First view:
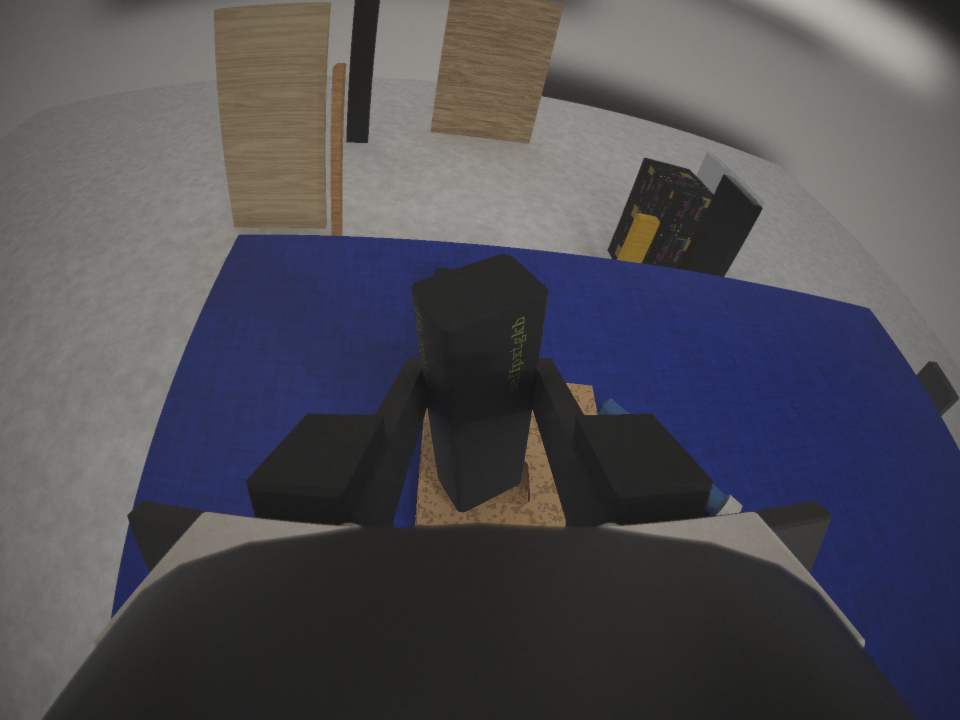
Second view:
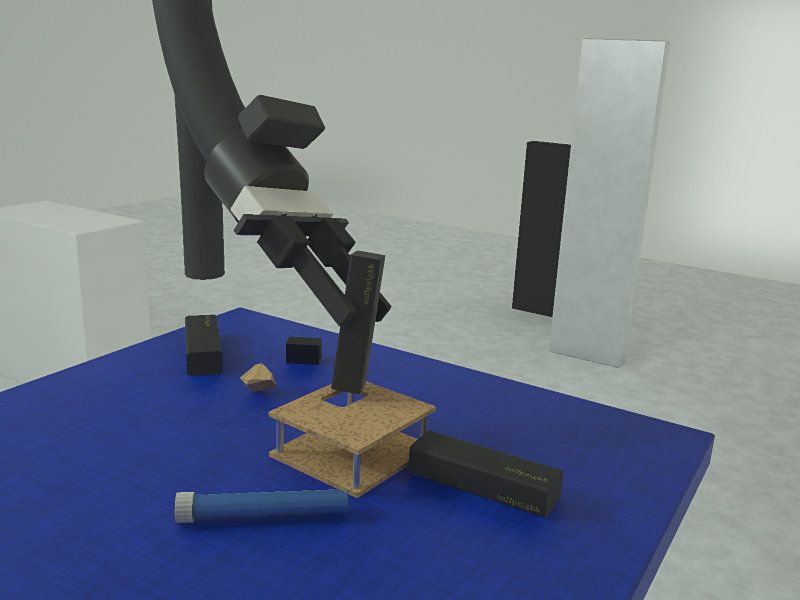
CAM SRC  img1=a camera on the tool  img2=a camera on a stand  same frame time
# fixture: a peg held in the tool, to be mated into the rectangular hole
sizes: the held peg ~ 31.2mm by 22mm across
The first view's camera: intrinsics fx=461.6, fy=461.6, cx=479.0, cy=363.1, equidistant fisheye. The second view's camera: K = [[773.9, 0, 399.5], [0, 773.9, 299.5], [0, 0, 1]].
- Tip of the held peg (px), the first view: (479, 478)
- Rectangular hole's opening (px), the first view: (493, 479)
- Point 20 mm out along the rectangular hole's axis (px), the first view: (503, 456)
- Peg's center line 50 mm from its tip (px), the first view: (479, 407)
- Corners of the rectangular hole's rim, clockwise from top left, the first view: (458, 453), (527, 459), (530, 505), (456, 500)
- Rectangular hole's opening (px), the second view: (344, 396)
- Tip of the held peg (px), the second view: (348, 386)
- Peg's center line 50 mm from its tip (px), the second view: (358, 322)
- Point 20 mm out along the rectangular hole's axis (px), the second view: (345, 371)
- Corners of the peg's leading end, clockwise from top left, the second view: (338, 378), (366, 383), (359, 394), (330, 389)
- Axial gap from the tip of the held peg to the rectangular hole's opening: 5.2 mm
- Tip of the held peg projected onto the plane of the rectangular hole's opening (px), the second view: (348, 392)
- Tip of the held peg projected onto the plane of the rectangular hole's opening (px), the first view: (477, 483)

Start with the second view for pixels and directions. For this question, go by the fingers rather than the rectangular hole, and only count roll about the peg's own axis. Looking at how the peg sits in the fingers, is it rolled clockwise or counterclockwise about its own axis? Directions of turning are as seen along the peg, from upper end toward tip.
Counterclockwise

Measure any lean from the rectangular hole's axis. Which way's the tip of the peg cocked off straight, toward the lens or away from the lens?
Toward

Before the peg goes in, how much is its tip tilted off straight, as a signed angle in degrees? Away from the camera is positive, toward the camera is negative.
-7°

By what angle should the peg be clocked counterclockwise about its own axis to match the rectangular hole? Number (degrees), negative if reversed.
-30

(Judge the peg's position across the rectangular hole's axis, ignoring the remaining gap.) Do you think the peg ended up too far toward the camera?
No

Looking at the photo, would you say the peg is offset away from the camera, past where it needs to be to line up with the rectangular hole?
Yes

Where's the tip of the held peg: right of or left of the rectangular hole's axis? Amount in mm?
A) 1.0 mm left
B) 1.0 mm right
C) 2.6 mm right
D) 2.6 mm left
C

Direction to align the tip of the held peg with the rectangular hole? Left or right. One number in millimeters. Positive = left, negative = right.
2.6

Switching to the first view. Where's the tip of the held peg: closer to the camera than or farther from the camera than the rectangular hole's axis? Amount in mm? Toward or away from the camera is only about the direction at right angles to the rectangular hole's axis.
Closer, 5.1 mm

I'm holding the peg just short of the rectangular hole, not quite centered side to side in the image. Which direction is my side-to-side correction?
Rightward.

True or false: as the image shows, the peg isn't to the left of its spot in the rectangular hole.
False
